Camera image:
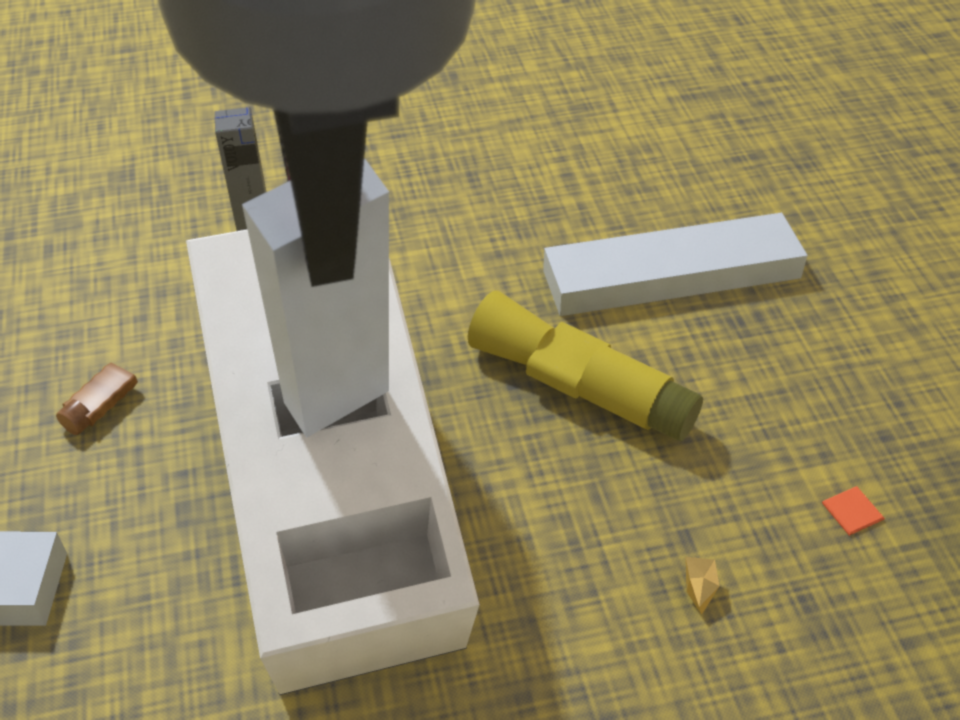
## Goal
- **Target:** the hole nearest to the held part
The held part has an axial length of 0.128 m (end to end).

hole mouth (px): (328, 398)
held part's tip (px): (336, 396)
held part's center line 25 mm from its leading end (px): (333, 367)
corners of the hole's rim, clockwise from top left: (270, 384), (375, 362), (387, 413), (280, 436)
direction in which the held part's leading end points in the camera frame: [-0.07, 0.43, 0.90]
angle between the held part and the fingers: 0 degrees
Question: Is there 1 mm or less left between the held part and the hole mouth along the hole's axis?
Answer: yes
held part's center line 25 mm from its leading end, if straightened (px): (333, 367)
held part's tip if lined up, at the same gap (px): (328, 398)
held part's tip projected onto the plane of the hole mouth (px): (336, 397)
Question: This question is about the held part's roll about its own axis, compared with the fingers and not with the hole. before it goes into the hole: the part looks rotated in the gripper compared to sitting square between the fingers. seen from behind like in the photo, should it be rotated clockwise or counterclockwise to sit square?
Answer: clockwise
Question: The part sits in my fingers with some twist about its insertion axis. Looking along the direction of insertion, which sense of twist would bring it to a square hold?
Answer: Clockwise
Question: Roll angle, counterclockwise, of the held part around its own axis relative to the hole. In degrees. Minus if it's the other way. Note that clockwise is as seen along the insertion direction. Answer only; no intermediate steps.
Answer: 19
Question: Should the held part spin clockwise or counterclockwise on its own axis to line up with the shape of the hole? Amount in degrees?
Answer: 19 degrees clockwise
